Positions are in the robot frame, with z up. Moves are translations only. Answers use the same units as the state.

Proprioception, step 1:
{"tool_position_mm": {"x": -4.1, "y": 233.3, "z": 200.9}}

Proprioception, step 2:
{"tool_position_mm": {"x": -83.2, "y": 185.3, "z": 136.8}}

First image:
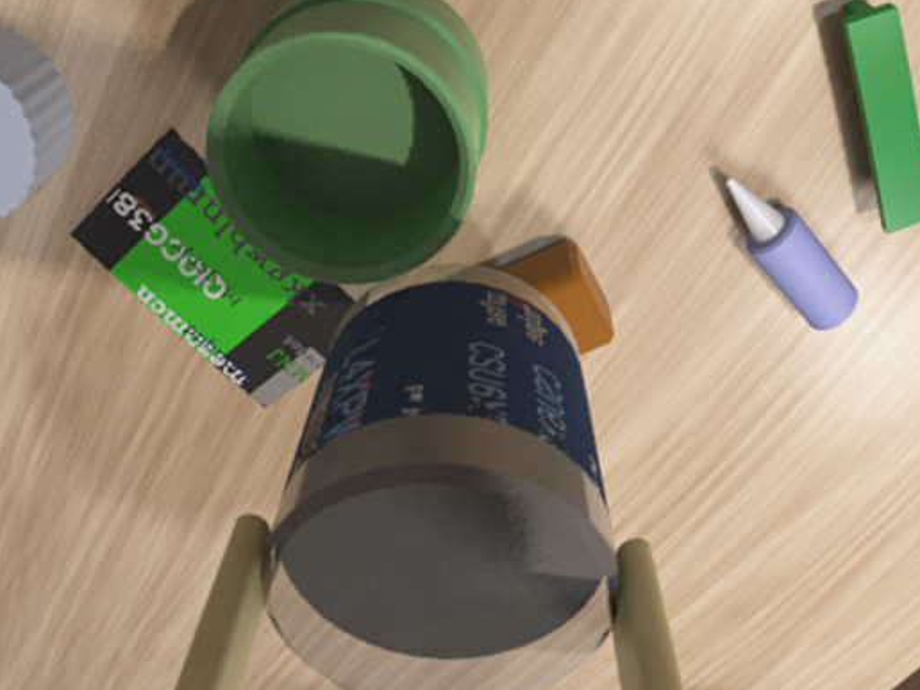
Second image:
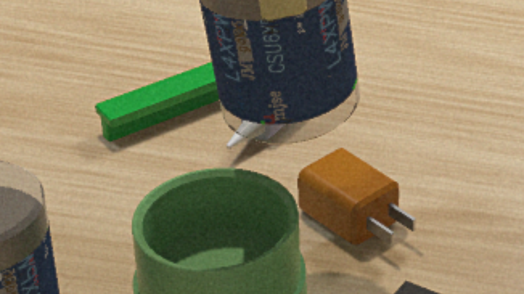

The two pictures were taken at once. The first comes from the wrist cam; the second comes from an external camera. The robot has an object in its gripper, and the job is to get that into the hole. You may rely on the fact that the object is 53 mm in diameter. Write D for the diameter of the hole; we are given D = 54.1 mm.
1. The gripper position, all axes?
{"x": -83.2, "y": 185.3, "z": 136.8}

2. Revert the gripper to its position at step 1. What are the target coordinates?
{"x": -4.1, "y": 233.3, "z": 200.9}

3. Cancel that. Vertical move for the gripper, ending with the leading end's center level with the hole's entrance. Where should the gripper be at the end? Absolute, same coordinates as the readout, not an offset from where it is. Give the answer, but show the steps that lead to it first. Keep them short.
Now at {"x": -83.2, "y": 185.3, "z": 136.8}
Move by {"x": 0.0, "y": 0.0, "z": -26.0}
x: -83.2 + 0.0 = -83.2
y: 185.3 + 0.0 = 185.3
z: 136.8 - 26.0 = 110.8
Answer: {"x": -83.2, "y": 185.3, "z": 110.8}
